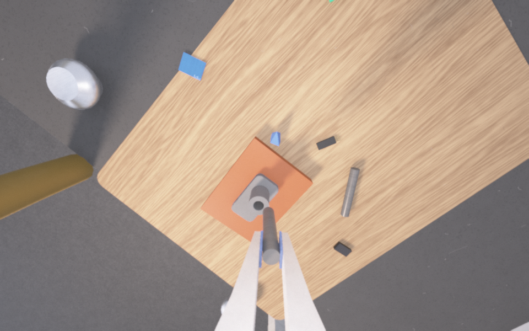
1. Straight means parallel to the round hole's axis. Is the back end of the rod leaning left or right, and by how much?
Right, 1.8°

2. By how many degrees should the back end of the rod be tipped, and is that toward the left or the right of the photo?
1.8°, toward the left.

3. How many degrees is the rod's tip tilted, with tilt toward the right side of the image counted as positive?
-1.8°

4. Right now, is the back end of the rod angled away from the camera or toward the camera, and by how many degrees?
Toward the camera, 7.1 degrees

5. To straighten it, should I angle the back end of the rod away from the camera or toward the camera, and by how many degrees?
Away from the camera, 7.1 degrees

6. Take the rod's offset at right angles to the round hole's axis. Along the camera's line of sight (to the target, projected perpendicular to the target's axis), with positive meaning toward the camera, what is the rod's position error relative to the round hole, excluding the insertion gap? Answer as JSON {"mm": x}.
{"mm": 12.4}

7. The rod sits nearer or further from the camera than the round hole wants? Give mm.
Nearer, 12.4 mm.

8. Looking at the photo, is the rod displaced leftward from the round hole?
No
